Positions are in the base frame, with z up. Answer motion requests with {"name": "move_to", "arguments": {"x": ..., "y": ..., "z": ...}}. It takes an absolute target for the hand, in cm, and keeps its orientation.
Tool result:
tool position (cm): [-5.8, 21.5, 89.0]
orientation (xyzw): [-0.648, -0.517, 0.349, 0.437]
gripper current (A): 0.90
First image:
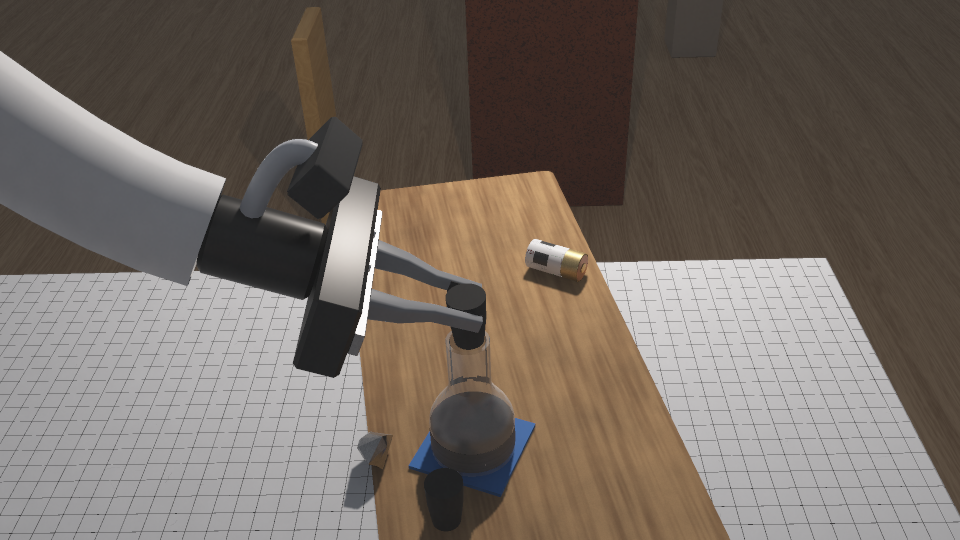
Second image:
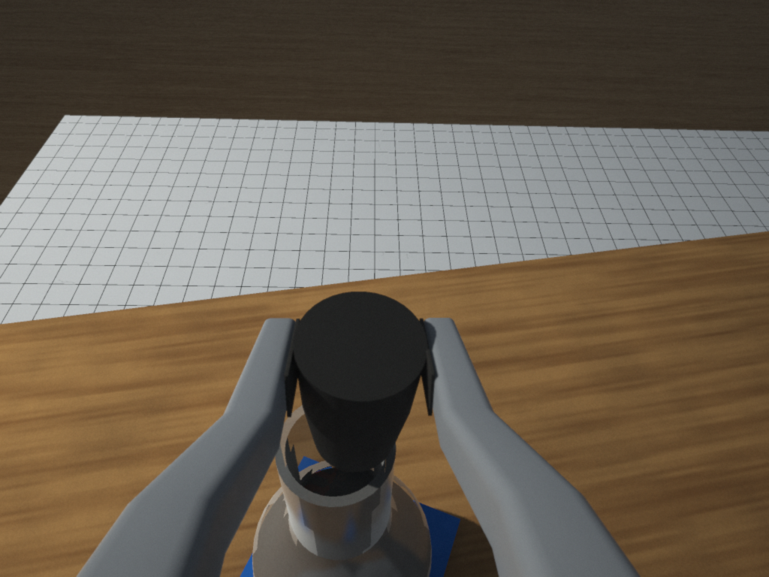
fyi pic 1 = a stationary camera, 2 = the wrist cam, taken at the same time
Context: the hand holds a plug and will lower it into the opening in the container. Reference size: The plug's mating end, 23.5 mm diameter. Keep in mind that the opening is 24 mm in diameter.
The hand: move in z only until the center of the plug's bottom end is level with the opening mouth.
{"name": "move_to", "arguments": {"x": -5.8, "y": 21.5, "z": 88.5}}
